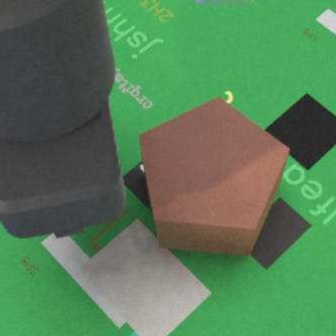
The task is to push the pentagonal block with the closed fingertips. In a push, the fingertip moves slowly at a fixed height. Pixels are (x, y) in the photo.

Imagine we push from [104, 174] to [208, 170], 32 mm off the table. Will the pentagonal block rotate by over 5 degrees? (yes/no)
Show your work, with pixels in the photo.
In the photo, it goes mostly right.
The center of mass is at [210, 180]. Projected to the push's height, it's at [211, 171].
The push's line passes through the center of mass.
Pushing right, through the center of mass, slides it with almost no turn.
Answer: no
